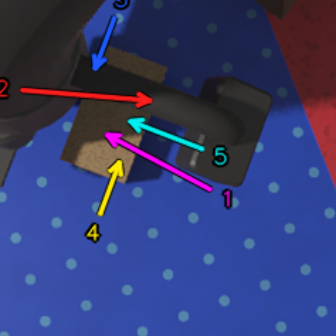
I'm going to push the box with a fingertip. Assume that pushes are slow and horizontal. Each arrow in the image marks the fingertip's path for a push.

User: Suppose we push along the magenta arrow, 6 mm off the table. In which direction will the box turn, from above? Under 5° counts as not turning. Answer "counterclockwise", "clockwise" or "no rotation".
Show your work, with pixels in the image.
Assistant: The push goes from (210, 189) to (107, 135).
In the image, it goes mostly left.
The center of mass is at (114, 114).
The push's line passes below the center of mass.
Pushing left, below the center of mass, turns it clockwise.
Answer: clockwise
